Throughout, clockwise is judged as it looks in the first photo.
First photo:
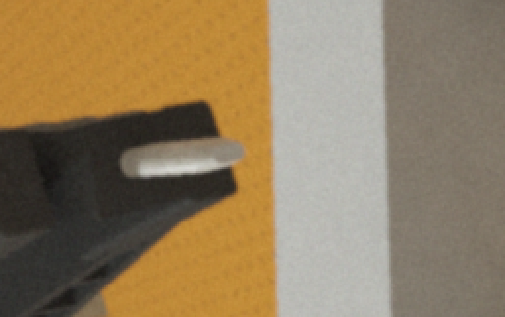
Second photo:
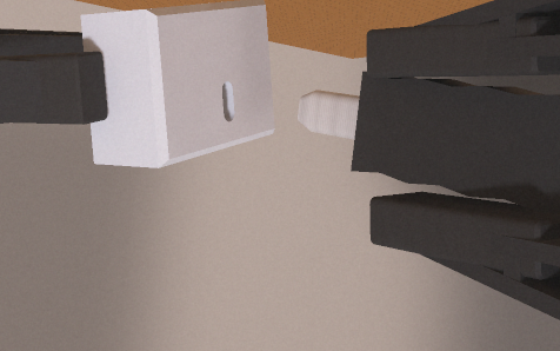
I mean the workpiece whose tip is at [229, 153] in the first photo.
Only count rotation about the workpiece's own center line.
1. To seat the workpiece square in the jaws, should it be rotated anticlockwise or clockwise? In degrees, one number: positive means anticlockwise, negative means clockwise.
-2
